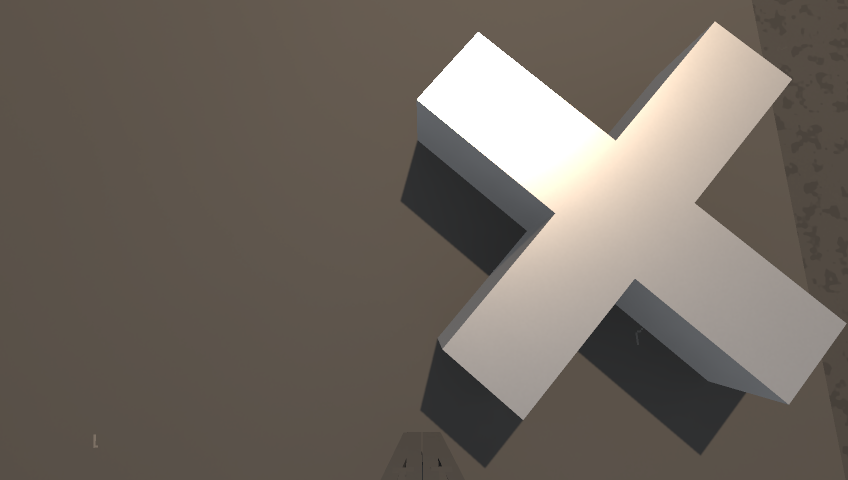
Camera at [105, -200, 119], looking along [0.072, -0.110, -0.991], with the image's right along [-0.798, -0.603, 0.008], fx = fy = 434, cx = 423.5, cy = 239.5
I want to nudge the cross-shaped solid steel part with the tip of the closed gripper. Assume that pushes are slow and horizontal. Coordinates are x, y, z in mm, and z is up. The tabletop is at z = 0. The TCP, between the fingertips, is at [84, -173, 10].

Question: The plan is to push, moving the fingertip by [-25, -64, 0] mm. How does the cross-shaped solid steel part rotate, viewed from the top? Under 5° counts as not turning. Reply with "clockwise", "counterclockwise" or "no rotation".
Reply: counterclockwise
